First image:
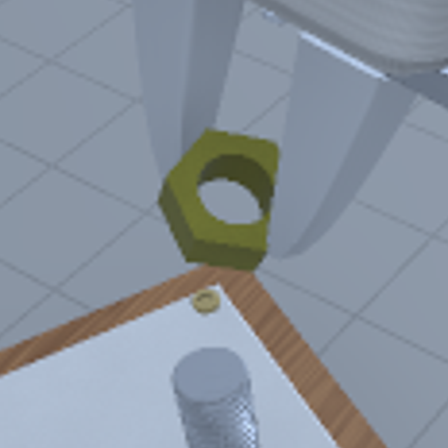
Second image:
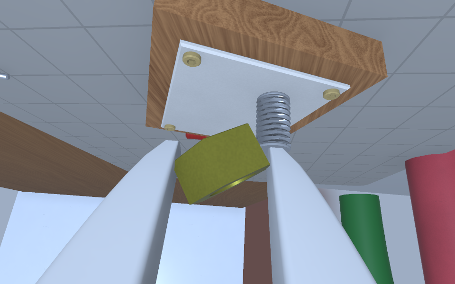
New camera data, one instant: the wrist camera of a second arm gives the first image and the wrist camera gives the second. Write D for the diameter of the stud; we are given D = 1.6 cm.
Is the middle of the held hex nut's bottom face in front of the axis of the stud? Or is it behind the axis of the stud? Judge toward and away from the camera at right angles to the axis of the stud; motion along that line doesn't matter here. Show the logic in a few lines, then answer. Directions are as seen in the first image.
The first image: leading end at (224, 213), stud at (209, 372)
The second image: leading end at (214, 146), stud at (273, 150)
Let g be the gap along the axis, d the offset away from the first image's camera, and s the offset to the right in the first image
s ≈ 9.4 mm
In the first image it looks 33.6 mm out along the axis: 0.67 g + 0.74 d - 0.02 s = 33.6
In the second image it looks -1.1 mm out along the axis: 0.95 g - 0.22 d - 0.21 s = -1.1
Solving: g = 9.5 mm, d = 37.1 mm
Final answer: behind
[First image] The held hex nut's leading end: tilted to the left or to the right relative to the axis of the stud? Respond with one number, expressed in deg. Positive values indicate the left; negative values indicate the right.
13
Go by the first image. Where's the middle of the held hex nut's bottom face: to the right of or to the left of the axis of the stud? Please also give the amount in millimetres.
right, 9.4 mm
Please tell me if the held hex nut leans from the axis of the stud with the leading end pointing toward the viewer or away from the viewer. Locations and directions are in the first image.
away
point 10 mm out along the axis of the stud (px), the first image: (202, 340)
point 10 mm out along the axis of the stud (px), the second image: (272, 172)
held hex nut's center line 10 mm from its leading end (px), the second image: (227, 174)
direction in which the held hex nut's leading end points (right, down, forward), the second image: [-0.44, -0.87, 0.21]
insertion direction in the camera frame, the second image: [0.06, -0.94, 0.32]
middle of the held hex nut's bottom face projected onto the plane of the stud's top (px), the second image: (216, 120)
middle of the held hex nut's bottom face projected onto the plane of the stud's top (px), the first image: (230, 244)
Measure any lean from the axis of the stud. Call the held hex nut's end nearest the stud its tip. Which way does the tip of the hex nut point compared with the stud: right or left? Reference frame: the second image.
Left
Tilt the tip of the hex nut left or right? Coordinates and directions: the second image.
Right
